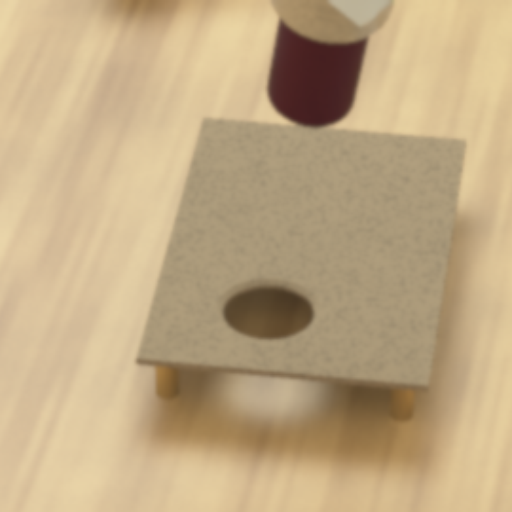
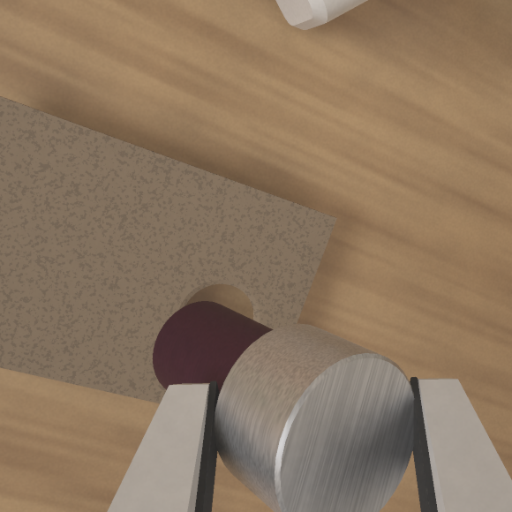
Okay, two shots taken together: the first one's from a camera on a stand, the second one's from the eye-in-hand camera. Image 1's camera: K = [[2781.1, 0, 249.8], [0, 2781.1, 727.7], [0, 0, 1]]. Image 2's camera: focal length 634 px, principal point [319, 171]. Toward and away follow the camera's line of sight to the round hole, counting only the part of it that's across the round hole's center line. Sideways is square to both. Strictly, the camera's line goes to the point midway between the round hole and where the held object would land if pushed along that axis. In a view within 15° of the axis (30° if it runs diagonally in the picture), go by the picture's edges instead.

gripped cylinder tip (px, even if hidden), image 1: [309, 98]
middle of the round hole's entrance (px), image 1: [268, 309]
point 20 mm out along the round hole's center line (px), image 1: [270, 229]
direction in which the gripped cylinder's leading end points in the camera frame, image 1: [-0.11, 0.45, 0.89]
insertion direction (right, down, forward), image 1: [-0.01, 0.71, 0.70]
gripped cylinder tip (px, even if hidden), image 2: [193, 345]
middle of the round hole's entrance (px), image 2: [218, 320]
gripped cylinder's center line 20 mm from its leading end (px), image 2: [247, 379]
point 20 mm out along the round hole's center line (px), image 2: [232, 349]
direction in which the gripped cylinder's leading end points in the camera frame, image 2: [-0.61, -0.07, 0.79]
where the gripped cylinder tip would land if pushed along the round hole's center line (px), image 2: [172, 284]
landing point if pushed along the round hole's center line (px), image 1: [305, 270]
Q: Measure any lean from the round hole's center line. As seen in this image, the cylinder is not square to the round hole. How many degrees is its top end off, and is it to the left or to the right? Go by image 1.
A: 6 degrees, to the right
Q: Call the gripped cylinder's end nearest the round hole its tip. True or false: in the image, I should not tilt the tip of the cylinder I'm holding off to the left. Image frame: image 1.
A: True
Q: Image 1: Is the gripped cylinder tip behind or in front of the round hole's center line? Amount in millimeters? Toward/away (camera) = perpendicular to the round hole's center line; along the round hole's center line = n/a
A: 14.1 mm behind
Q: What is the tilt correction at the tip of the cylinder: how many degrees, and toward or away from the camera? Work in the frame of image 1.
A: 18° toward the camera
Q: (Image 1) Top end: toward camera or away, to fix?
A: away
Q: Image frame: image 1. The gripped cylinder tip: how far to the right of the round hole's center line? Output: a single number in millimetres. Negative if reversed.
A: 7.5
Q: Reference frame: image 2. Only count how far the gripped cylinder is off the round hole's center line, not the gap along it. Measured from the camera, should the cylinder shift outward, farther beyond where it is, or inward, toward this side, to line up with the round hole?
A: Outward
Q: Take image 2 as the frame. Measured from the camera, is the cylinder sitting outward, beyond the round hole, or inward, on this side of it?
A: Inward
